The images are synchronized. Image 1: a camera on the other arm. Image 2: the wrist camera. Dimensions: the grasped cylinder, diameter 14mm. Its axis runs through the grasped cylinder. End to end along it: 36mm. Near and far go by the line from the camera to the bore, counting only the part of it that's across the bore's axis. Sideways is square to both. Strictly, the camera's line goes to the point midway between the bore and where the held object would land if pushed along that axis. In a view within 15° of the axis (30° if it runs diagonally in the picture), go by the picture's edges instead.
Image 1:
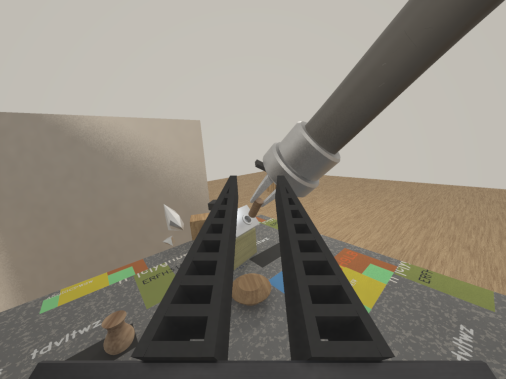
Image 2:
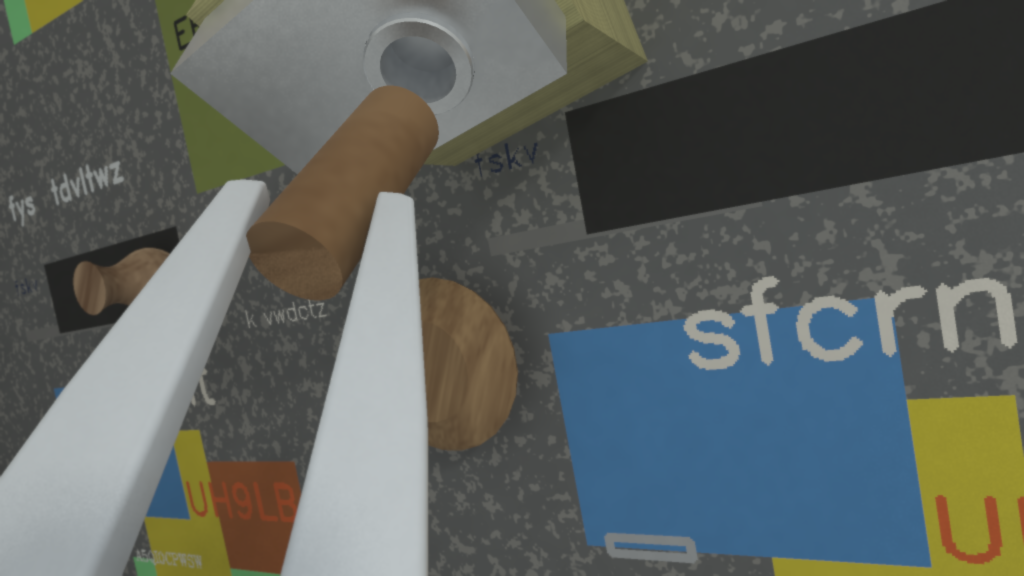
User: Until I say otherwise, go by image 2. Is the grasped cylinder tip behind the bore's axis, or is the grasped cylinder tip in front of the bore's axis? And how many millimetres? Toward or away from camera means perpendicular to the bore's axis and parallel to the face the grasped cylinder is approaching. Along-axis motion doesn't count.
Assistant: 0.4 mm behind
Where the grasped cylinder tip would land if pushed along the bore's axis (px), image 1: (247,219)
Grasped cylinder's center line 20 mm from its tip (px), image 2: (348,191)
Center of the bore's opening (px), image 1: (247,219)
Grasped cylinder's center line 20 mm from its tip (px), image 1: (255,207)
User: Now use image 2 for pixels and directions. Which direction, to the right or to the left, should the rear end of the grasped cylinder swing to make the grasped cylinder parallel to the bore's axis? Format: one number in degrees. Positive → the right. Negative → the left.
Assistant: 15
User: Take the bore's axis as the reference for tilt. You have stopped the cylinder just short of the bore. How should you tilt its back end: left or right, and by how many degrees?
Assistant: Right, 15°
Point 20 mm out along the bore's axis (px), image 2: (402,141)
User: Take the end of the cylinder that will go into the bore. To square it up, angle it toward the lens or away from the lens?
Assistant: Toward the lens
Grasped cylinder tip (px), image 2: (400,123)
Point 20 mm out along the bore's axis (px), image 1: (254,213)
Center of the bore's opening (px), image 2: (418,71)
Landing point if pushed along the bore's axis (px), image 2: (412,71)
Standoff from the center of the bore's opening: 15.3 mm
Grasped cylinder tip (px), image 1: (252,214)
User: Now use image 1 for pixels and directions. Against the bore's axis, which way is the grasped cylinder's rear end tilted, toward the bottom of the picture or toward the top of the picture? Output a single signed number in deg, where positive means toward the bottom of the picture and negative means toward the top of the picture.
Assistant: -14
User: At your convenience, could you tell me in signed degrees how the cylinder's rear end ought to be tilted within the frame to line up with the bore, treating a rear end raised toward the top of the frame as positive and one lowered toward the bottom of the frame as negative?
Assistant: -14°
